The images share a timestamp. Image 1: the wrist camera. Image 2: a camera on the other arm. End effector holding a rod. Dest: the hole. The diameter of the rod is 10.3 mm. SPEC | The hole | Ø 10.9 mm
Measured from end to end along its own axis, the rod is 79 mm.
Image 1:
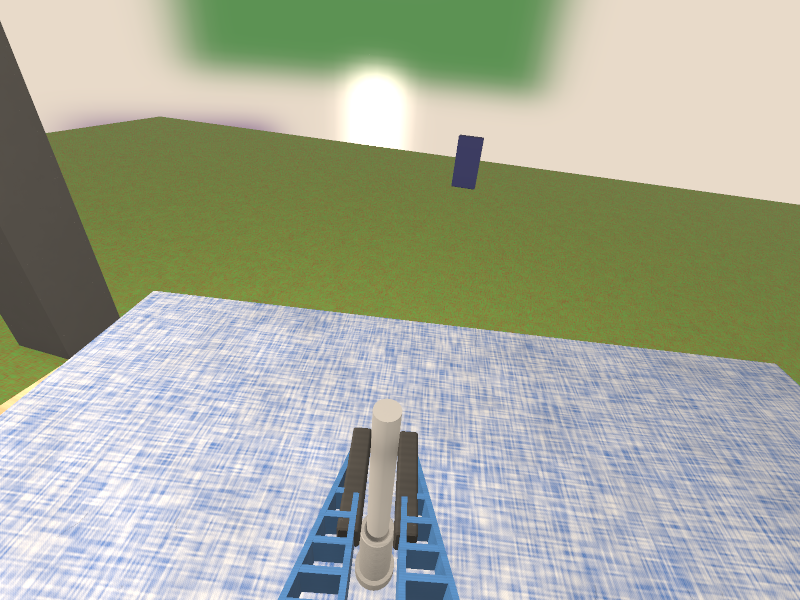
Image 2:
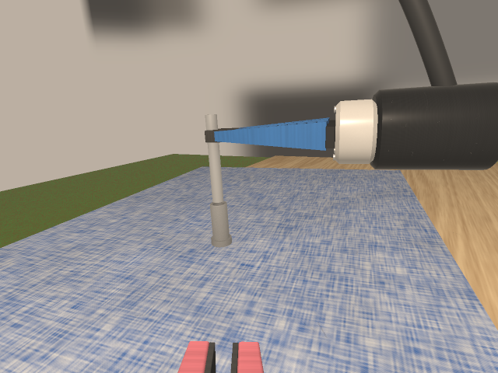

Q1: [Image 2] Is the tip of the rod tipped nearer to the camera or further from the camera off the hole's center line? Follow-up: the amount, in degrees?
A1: Further, 0.2 deg

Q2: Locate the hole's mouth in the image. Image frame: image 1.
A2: (377, 528)

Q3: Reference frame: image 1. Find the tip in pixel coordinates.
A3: (377, 525)

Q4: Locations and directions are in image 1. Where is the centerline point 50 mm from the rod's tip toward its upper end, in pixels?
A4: (383, 460)

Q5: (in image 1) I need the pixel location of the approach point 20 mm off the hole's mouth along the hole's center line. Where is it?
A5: (379, 505)

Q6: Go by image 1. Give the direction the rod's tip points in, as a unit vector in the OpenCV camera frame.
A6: [-0.07, 0.83, 0.55]

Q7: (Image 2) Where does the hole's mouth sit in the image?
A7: (218, 203)

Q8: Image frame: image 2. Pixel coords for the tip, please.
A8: (218, 201)

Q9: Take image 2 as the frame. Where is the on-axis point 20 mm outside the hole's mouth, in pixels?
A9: (216, 182)

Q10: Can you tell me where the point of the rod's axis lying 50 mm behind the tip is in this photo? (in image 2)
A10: (213, 148)

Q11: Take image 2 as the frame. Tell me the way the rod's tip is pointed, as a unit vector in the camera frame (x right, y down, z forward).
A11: [0.05, 0.96, 0.27]

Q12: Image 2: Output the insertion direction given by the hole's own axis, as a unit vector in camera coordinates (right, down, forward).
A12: [0.05, 0.96, 0.26]

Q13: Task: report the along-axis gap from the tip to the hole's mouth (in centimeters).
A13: 0.21 cm

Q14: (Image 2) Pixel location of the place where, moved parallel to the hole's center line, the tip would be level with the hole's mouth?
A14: (218, 203)

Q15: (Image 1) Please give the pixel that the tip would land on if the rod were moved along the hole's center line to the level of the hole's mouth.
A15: (377, 528)
